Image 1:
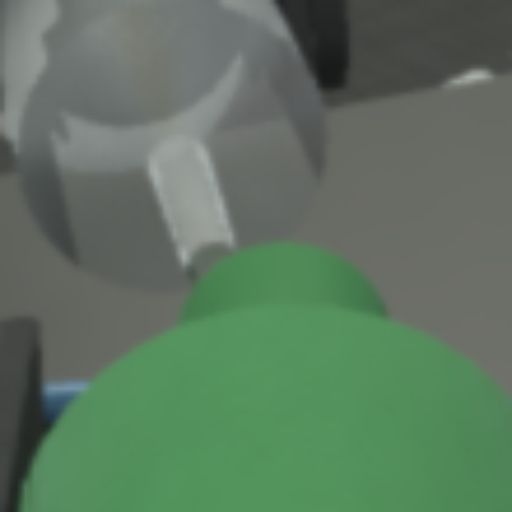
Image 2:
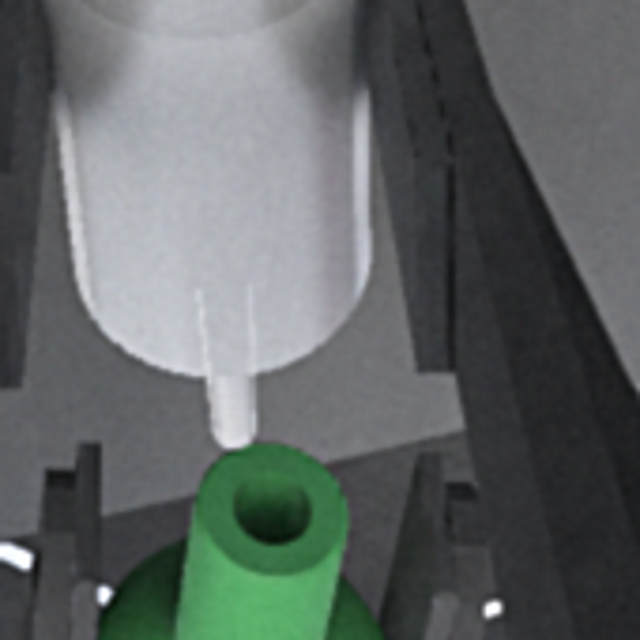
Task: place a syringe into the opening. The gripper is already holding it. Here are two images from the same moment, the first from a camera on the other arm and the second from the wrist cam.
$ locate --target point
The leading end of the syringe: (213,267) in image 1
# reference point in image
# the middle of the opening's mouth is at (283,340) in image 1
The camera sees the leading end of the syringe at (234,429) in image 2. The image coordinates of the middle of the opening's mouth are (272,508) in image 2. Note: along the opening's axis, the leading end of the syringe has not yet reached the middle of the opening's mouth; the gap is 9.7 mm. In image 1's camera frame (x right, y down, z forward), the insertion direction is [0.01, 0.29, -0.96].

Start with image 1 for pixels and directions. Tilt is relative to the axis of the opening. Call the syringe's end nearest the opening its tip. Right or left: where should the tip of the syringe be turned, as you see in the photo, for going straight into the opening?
left
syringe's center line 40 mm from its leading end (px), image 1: (140,50)
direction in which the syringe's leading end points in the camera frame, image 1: [0.15, 0.27, -0.95]
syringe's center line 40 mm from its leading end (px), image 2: (207,34)
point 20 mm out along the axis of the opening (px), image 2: (303,340)
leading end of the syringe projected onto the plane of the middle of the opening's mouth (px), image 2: (221,508)
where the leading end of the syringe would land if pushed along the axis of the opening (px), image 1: (212,340)
